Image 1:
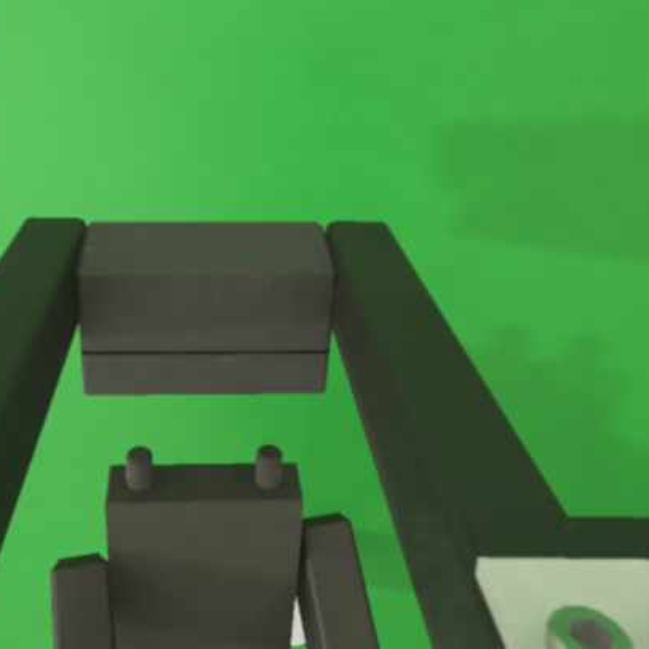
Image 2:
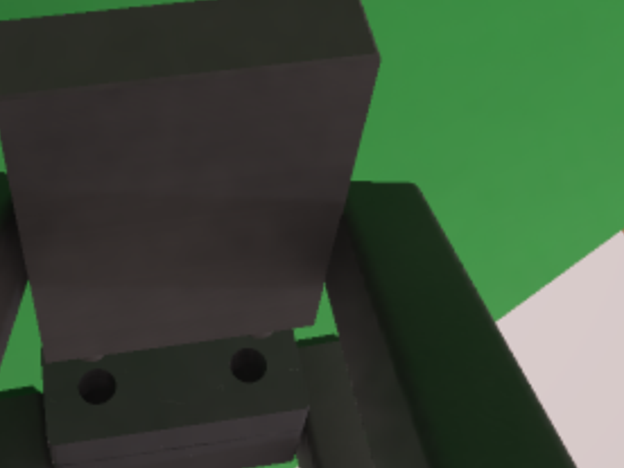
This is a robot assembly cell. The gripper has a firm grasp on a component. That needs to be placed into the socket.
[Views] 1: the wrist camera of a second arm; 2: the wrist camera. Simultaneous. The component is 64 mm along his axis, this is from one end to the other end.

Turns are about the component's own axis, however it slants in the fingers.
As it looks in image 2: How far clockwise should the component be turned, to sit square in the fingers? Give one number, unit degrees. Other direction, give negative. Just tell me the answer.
10
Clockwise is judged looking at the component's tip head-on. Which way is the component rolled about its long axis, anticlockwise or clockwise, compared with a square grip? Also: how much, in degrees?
clockwise, 10°
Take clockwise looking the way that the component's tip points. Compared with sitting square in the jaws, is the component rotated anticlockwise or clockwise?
anticlockwise
